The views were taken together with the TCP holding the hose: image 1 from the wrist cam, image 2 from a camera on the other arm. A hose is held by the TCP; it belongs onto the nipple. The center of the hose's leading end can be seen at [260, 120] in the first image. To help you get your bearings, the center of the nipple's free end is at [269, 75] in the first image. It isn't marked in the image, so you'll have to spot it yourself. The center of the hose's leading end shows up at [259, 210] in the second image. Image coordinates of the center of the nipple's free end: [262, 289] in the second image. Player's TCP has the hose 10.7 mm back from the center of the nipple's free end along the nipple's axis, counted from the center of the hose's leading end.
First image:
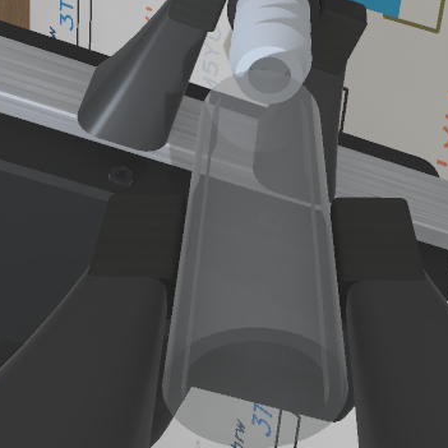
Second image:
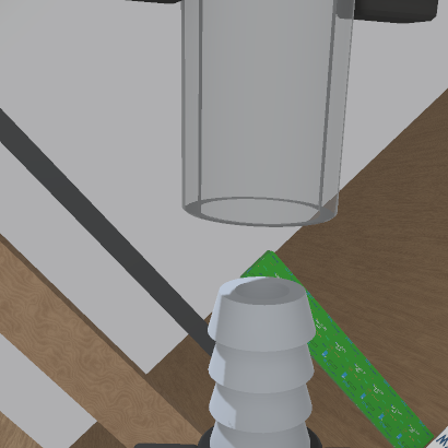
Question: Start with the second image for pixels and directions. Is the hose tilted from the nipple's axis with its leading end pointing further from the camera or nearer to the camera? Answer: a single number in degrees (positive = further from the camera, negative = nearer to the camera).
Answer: -1.1
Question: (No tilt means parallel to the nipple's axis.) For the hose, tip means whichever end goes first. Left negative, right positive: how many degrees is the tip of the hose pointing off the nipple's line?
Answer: -1.6°
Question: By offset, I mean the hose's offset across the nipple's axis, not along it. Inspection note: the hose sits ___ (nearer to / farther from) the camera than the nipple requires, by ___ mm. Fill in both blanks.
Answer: Nearer to, 1.9 mm
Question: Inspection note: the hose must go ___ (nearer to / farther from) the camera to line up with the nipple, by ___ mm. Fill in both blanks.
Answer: Farther from, 1.9 mm
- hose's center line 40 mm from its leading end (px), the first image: [256, 328]
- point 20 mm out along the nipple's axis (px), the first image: [264, 148]
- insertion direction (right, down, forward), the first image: [0.03, -0.51, 0.86]
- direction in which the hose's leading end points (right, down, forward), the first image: [0.00, -0.50, 0.87]
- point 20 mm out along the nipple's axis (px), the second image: [264, 128]
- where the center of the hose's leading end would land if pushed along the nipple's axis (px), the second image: [258, 294]
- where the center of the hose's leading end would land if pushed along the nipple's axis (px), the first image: [262, 83]
